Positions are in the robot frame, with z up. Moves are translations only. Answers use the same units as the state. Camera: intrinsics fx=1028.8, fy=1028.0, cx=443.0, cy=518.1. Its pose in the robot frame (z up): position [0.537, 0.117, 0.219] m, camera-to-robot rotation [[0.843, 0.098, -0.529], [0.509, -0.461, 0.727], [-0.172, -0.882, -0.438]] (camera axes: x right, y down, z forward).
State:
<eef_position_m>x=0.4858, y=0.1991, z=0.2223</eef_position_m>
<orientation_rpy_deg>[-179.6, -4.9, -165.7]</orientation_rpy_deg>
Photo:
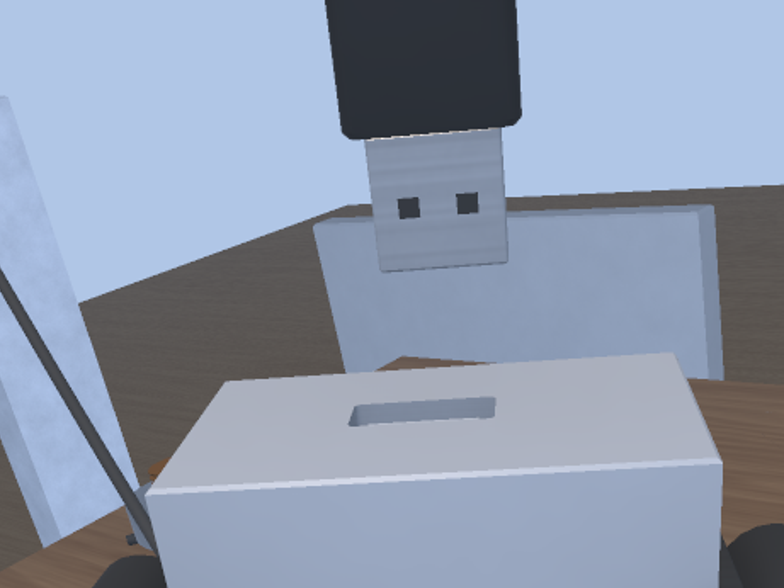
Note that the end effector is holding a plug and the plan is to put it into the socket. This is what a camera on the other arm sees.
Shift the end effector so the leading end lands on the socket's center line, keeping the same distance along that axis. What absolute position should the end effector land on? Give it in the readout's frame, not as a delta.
x=0.4906, y=0.1857, z=0.2223

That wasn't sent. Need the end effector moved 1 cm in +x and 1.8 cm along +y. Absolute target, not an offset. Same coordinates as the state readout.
x=0.4958, y=0.2171, z=0.2223
